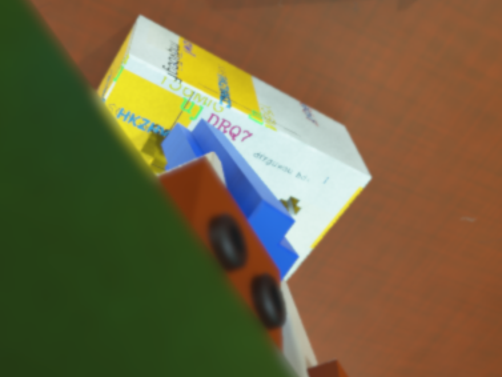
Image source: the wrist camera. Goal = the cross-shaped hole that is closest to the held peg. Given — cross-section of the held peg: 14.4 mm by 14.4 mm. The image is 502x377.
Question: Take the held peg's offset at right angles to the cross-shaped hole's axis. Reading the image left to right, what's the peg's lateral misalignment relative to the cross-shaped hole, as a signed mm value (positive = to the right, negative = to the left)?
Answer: +5.3 mm
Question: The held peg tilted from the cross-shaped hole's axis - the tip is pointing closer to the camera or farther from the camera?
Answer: farther
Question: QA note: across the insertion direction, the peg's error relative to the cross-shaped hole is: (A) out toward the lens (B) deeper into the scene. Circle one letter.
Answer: A
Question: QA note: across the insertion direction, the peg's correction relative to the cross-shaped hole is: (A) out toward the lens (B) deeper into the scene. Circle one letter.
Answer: B
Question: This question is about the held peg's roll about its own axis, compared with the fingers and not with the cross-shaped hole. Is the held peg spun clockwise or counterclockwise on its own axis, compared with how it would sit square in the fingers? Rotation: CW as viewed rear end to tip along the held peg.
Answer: counterclockwise
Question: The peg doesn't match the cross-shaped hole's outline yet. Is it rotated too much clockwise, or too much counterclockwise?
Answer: It's rotated too much clockwise.
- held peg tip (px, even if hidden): (194, 149)
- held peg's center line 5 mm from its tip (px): (197, 155)
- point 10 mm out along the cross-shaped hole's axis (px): (170, 176)
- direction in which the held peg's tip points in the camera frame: [-0.28, -0.19, 0.94]
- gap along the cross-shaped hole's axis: 9.7 mm
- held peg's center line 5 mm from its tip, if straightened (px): (194, 160)
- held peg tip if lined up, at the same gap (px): (171, 176)
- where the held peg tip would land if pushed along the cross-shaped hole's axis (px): (193, 128)
